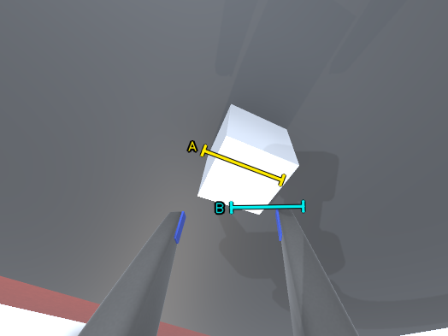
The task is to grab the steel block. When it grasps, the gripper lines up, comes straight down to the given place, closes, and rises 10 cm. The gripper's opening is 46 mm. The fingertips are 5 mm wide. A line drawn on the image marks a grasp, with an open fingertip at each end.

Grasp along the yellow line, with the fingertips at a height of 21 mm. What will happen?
It's held firmly, and lifts cleanly.
